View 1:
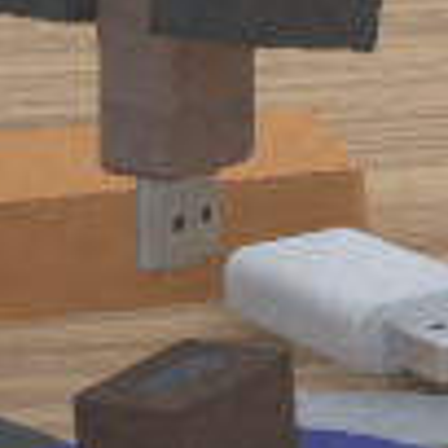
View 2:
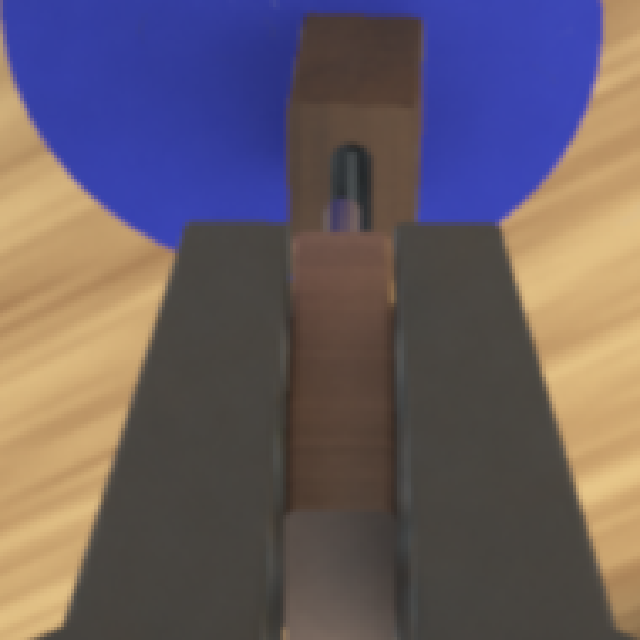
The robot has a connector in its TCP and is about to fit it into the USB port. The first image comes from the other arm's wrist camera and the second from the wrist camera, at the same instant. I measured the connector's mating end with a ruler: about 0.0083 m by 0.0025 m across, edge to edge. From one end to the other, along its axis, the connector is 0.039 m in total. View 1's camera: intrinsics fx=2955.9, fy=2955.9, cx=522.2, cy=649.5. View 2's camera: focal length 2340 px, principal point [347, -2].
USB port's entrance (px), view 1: [183, 373]
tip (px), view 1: [177, 262]
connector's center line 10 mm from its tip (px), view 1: [177, 123]
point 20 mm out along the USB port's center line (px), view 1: [159, 100]
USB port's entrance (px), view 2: [351, 194]
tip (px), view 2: [342, 247]
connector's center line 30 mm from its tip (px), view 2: [340, 496]
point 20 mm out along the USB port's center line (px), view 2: [332, 351]
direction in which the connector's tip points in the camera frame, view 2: [0.00, -0.40, 0.92]
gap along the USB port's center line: 8.2 mm
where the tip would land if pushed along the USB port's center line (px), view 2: [349, 187]
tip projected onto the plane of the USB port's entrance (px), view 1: [186, 371]

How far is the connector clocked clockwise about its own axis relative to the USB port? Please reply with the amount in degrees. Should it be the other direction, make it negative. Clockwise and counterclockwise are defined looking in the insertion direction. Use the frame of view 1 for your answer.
0.0

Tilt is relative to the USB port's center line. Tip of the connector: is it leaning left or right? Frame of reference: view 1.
Left.

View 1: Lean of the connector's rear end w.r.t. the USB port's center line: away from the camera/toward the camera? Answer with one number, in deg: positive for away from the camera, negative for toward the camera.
0.9

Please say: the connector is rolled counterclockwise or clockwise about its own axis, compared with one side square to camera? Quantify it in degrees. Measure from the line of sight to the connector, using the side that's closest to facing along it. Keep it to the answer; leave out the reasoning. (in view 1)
clockwise, 32.9°

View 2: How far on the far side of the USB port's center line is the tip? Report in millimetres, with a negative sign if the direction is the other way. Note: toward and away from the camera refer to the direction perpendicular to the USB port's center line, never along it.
-0.6
